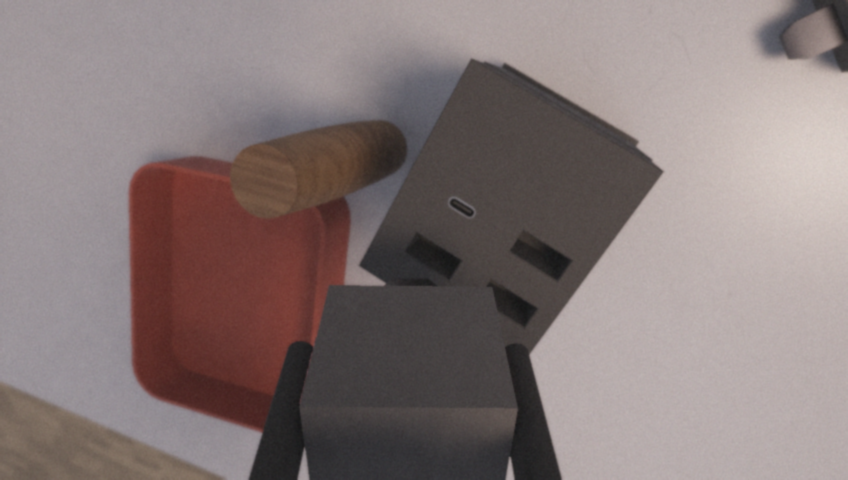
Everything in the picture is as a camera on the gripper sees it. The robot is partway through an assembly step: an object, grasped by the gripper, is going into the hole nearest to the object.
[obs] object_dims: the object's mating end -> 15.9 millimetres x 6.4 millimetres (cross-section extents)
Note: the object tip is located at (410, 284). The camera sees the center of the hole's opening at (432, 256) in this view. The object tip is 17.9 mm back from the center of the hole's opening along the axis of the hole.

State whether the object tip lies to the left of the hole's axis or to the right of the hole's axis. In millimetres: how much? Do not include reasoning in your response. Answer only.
2.3 mm left
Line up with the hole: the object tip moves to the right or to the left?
right
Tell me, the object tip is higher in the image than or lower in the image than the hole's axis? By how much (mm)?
3.8 mm lower
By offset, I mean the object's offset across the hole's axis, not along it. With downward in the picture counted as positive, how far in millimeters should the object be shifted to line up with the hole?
-3.8 mm
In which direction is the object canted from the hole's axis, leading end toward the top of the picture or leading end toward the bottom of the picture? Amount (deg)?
15 deg up
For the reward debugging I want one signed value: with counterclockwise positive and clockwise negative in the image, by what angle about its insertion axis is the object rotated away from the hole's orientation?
26°
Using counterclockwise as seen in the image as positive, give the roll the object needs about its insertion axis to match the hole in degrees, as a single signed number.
-26
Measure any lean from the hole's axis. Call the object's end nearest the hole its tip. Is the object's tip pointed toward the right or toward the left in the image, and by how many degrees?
Toward the left, 15°
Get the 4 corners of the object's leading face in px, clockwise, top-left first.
(393, 278), (428, 278), (428, 290), (393, 289)
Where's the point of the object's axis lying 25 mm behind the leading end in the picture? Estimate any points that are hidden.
(410, 339)
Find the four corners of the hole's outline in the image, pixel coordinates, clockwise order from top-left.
(416, 232), (461, 260), (449, 280), (404, 252)
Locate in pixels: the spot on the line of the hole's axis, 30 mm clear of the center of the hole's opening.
(406, 286)
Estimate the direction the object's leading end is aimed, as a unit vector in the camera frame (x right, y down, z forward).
[-0.02, -0.50, 0.87]
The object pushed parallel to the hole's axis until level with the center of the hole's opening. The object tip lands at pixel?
(425, 266)
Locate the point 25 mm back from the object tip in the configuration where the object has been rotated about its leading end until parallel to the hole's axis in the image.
(383, 316)
